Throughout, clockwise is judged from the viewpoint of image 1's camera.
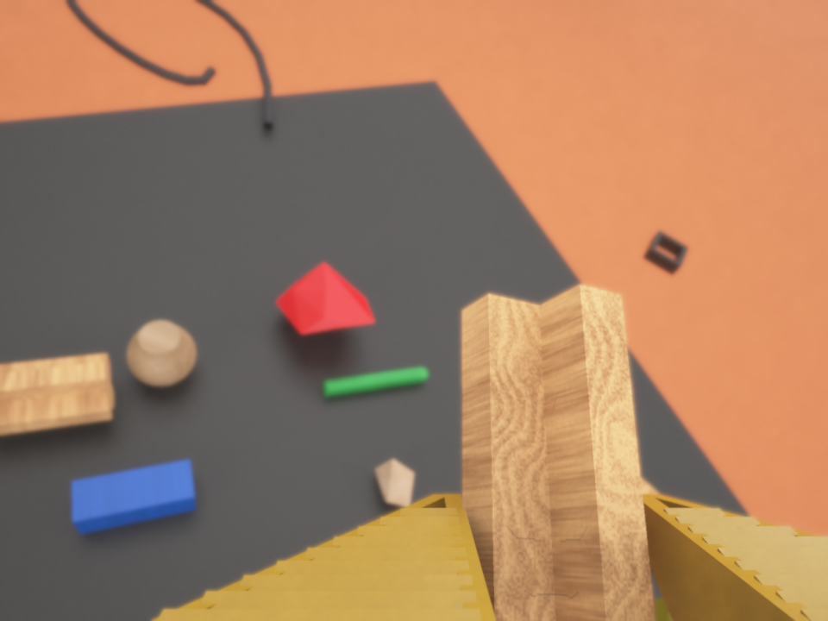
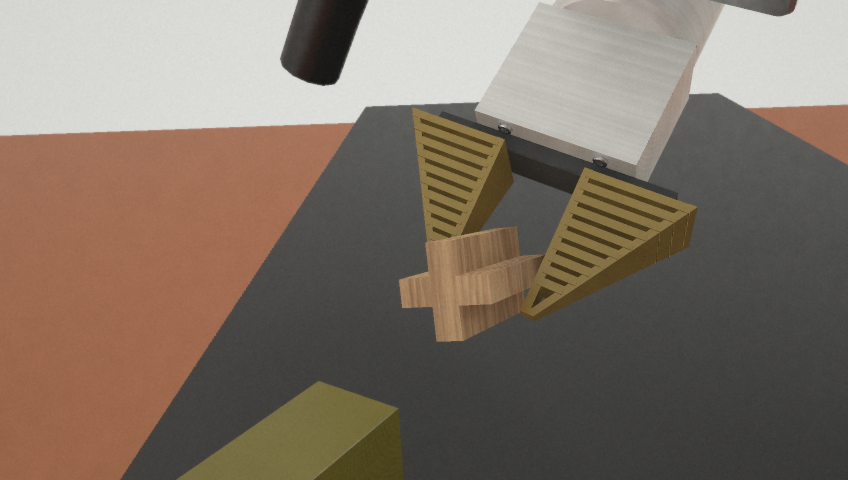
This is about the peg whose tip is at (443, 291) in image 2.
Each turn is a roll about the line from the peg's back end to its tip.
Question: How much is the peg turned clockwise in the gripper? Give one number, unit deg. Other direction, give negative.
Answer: 26.1

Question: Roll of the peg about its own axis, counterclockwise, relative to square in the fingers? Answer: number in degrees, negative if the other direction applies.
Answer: -26.1

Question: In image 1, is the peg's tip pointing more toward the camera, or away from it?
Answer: away
